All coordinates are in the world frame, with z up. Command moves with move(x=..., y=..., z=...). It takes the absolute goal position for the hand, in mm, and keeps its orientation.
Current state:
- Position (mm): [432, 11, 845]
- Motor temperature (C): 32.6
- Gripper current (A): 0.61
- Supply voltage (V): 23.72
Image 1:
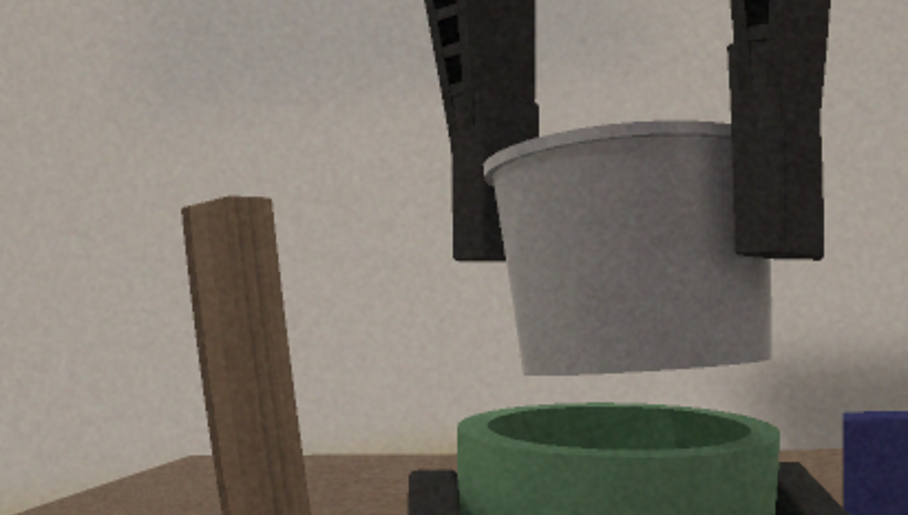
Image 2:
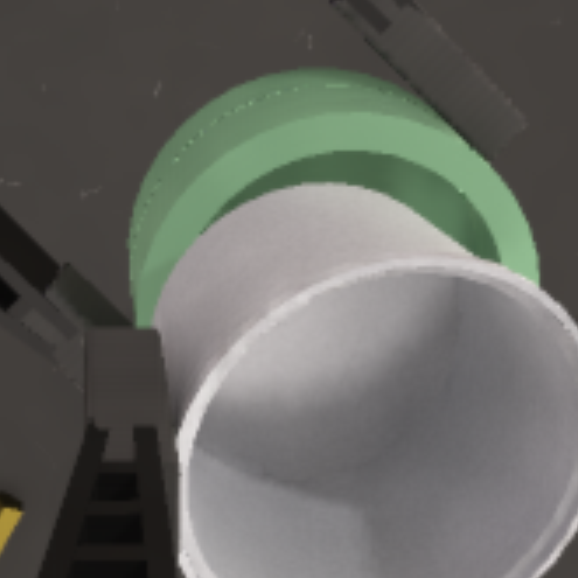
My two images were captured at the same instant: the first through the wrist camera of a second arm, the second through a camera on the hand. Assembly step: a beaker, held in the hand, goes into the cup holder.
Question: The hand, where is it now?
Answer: [432, 11, 845]

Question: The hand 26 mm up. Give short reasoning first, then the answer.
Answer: Now at [432, 11, 845]
Move by [0, 0, 26]
x: 432 + 0 = 432
y: 11 + 0 = 11
z: 845 + 26 = 871
So: move(x=432, y=11, z=871)
